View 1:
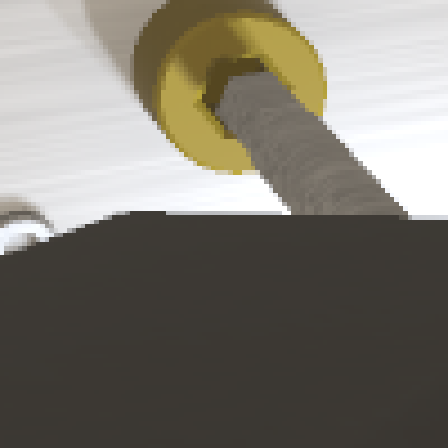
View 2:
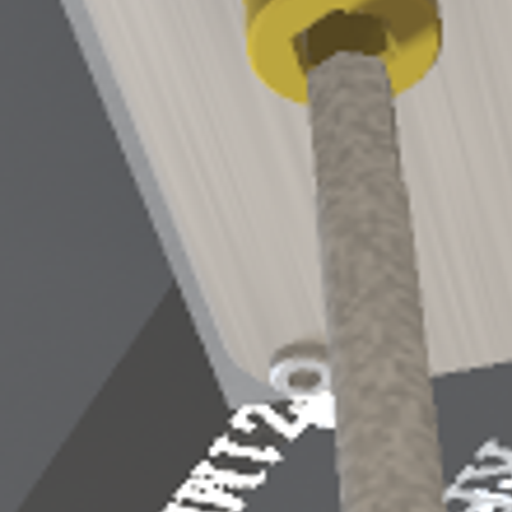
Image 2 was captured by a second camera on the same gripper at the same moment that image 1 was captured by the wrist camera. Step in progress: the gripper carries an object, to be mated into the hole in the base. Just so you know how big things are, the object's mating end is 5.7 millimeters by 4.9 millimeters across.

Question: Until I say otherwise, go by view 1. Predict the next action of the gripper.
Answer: It's lined up and straight, so push it straight in.
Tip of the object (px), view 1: (253,104)
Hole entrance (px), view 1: (243,95)
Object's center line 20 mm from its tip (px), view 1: (329,191)
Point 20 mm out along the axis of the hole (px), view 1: (318,179)
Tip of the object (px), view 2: (348,77)
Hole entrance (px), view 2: (345,47)
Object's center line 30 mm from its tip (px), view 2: (390,472)
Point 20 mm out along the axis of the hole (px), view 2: (371,295)
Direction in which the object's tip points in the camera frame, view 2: [-0.09, -0.72, 0.69]
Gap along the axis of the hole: 2.5 mm
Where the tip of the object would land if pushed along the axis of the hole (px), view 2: (345,48)
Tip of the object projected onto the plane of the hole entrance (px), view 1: (245,95)
